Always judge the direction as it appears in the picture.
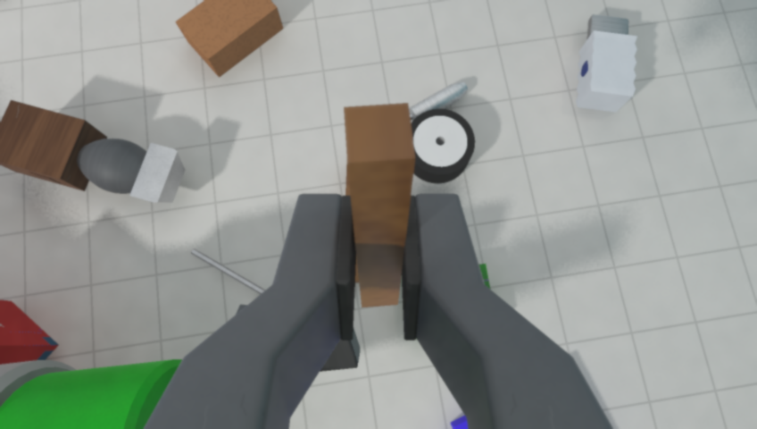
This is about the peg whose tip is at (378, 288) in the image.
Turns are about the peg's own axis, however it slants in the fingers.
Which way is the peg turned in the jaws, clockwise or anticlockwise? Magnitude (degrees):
5° anticlockwise
